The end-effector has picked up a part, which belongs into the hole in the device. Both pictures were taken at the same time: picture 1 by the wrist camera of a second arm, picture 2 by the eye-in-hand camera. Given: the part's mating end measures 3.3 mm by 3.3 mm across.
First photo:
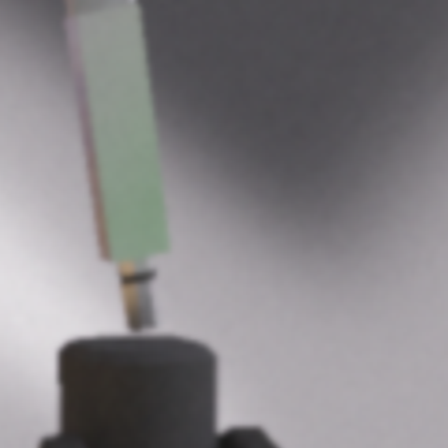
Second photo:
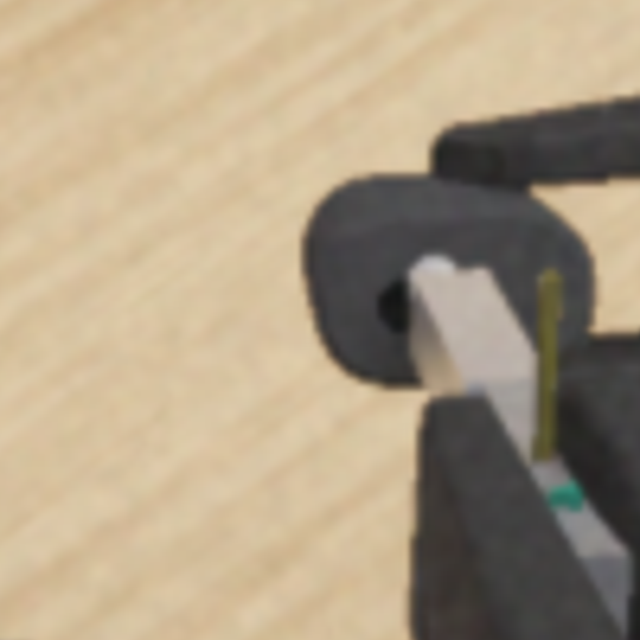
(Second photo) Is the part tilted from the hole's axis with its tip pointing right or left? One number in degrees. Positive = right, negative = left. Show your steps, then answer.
Tip at [433, 282]
20 mm back along its center line: [480, 376]
If it were straight, that would be at [460, 324]
The difference has a component of 23.5 px right
At about 16.8 px/mm, that's 23.5 / 16.8 = 1.4 mm
Its back end leans asin(1.4 / 20) = 4° that way, so its tip points left
Answer: -4

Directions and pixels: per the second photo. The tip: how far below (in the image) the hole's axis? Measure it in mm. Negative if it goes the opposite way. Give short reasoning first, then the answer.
Tip at [433, 282], hole at [404, 306]
Gap along the axis ≈ 1.1 mm
Pushed straight in, it lands at [431, 279]
Its miss has a component of 26.8 px up in the image
Scale that way ≈ 14.49 px/mm
Offset = 26.8 / 14.49 = 1.8 mm
Answer: -1.8

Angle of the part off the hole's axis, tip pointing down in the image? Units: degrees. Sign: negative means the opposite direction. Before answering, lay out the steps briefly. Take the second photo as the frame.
Tip at [433, 282]
20 mm back along its center line: [480, 376]
If it were straight, that would be at [460, 324]
The difference has a component of 51.8 px down in the image
At about 16.33 px/mm, that's 51.8 / 16.33 = 3.2 mm
Its back end leans asin(3.2 / 20) = 9° that way, so its tip points up in the image
Answer: -9

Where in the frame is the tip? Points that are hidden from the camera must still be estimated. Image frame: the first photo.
[144, 327]

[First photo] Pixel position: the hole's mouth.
[121, 338]

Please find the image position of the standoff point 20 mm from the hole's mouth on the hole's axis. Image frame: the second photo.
[427, 351]

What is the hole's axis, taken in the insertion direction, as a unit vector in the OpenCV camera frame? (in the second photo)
[0.13, -0.23, 0.96]

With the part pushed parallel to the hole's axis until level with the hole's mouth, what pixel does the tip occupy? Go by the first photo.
[144, 339]
